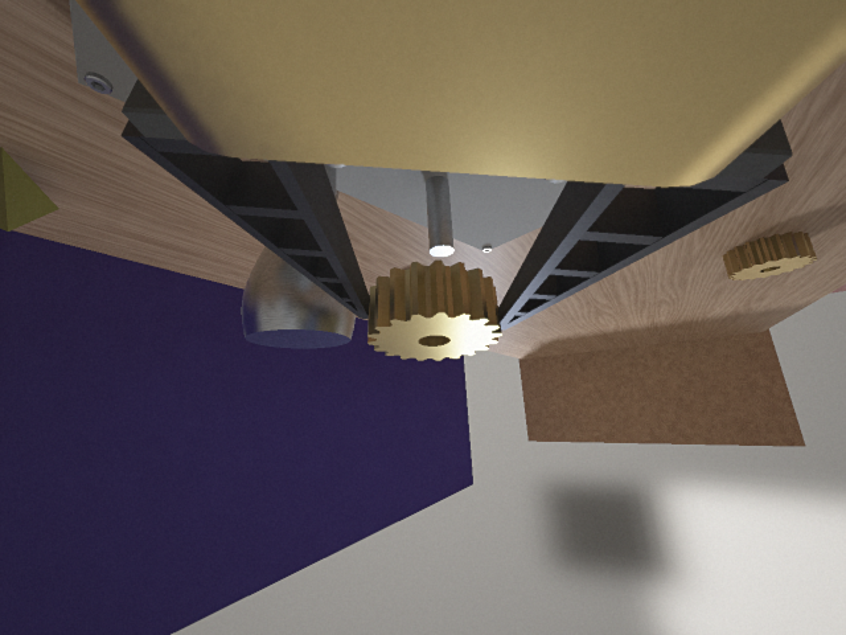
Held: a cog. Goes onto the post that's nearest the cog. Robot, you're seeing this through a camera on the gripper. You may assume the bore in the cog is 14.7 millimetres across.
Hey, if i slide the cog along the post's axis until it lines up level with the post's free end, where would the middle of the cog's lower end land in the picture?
(429, 252)

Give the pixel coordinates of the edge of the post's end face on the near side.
(441, 245)

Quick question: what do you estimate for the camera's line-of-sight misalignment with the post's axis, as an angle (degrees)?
64.5

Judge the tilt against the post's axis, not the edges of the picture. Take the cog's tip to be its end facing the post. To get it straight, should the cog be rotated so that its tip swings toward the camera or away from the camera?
Toward the camera

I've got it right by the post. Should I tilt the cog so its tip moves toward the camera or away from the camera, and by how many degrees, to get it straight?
Tip toward the camera, 9.7°

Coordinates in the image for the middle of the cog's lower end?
(432, 295)

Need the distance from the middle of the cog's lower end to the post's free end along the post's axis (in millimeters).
23

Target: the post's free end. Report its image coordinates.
(441, 251)

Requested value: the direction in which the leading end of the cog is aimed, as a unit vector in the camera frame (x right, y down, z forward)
[-0.03, -0.91, 0.41]

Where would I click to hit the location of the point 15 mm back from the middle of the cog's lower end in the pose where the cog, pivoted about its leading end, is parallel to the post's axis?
(433, 325)
